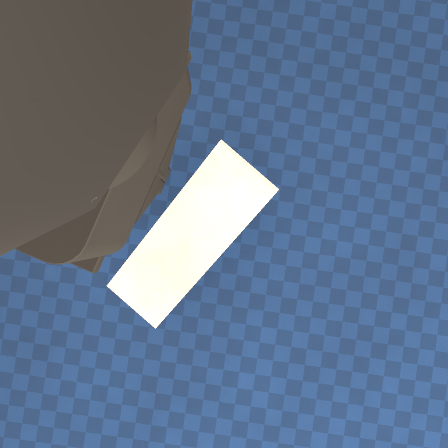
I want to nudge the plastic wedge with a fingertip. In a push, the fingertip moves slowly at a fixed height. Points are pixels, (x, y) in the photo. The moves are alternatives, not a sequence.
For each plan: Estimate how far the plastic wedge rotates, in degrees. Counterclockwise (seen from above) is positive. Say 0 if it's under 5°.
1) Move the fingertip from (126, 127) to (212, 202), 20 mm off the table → -15
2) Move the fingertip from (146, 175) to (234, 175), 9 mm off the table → -24
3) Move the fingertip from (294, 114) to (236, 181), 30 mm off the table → 0
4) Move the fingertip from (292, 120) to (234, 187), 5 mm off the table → 0
